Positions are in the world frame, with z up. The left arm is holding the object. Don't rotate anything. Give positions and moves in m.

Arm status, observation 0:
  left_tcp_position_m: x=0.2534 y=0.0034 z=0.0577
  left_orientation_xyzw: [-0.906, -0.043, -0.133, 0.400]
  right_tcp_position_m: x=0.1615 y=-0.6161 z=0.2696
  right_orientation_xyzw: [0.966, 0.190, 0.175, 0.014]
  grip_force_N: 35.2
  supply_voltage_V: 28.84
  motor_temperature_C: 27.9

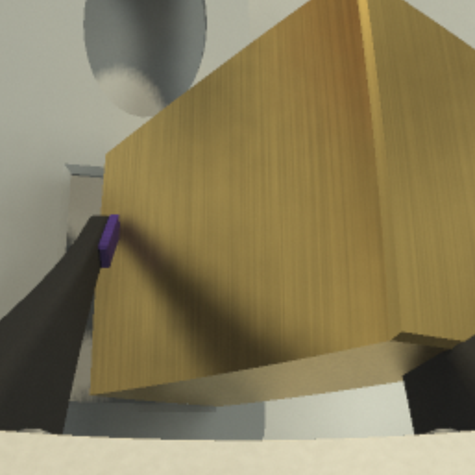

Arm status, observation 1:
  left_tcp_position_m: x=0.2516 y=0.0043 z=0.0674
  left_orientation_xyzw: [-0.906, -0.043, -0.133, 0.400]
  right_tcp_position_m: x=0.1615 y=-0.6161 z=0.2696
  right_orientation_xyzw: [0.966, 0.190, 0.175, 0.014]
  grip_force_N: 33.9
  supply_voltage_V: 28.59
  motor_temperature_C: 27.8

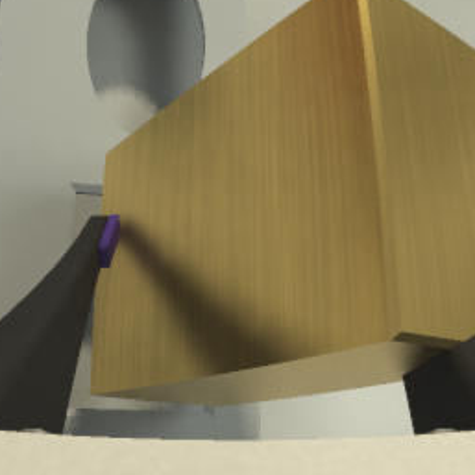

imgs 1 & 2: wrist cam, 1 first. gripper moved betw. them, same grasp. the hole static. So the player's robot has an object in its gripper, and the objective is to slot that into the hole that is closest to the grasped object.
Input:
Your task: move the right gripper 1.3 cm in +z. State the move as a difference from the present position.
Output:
x=0.0000 y=0.0000 z=0.0130
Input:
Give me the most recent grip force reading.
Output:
33.9 N
